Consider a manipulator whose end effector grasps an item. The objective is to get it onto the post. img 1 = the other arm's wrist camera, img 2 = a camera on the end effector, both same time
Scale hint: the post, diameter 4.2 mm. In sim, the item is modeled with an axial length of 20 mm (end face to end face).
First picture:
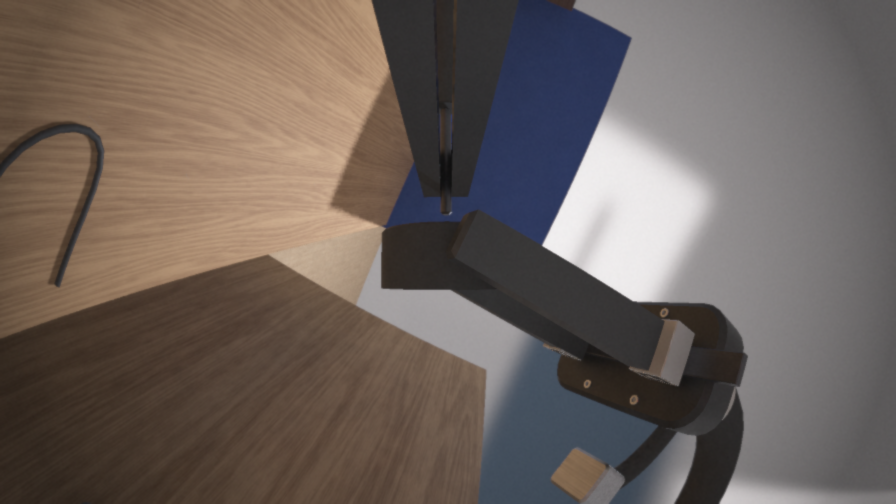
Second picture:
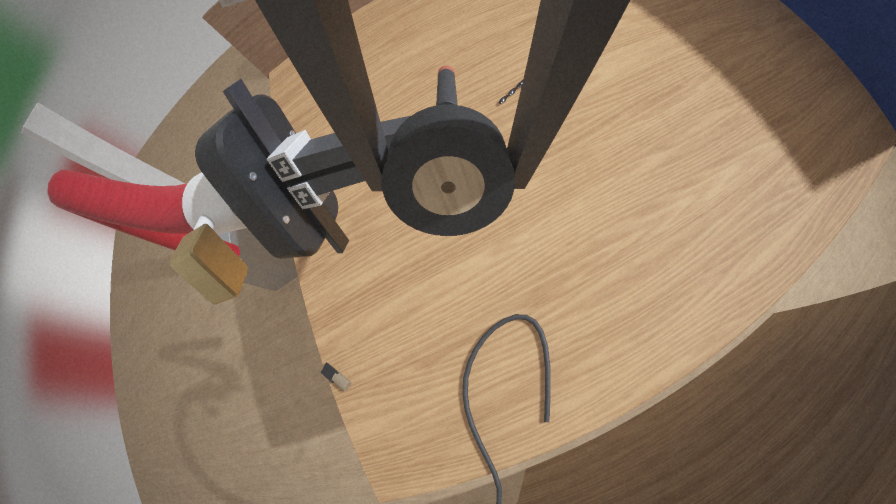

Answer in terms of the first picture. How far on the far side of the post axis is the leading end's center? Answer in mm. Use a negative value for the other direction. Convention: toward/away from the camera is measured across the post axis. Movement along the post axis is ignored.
0.0
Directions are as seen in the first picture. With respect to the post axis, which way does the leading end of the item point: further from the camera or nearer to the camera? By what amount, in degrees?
0°
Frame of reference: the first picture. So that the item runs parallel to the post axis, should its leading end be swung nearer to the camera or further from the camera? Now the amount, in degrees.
0°
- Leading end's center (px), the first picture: (446, 232)
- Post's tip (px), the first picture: (445, 214)
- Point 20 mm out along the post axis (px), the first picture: (446, 269)
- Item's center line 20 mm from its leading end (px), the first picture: (446, 287)
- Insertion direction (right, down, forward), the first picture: [0.00, -1.00, 0.09]
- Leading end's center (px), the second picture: (447, 158)
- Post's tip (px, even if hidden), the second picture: (447, 150)
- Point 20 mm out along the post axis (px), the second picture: (448, 176)
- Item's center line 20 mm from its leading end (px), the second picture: (448, 186)
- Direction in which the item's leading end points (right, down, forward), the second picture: [-0.01, -0.72, 0.69]
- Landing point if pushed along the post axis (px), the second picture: (447, 150)
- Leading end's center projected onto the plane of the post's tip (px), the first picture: (445, 214)
